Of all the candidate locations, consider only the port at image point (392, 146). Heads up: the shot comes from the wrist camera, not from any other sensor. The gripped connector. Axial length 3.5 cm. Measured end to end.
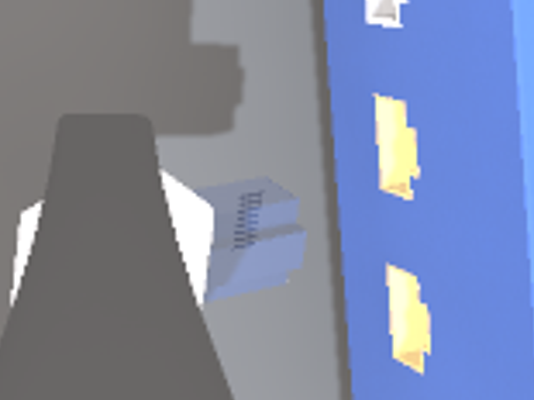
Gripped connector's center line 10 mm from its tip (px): x=214, y=242
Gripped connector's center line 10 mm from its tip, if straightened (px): x=204, y=241
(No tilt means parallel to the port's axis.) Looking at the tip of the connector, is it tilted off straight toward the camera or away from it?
Away
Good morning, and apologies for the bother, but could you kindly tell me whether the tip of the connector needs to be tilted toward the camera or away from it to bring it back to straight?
Toward
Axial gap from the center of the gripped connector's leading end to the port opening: 21 mm
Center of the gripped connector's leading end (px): x=277, y=229
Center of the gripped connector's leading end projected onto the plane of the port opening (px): x=424, y=204
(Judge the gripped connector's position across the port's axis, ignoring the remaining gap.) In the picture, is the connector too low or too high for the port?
It's too low in the picture.
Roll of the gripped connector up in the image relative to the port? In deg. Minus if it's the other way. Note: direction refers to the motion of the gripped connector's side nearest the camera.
-17
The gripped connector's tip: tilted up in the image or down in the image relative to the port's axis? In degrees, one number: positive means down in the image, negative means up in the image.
-1
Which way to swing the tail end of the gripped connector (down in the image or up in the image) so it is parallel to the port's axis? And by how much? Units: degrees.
1° up
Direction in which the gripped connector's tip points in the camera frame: [0.84, -0.05, 0.54]
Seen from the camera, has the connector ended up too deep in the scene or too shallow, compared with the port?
Too shallow
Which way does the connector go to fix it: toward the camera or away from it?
Away from the camera, 5 mm.
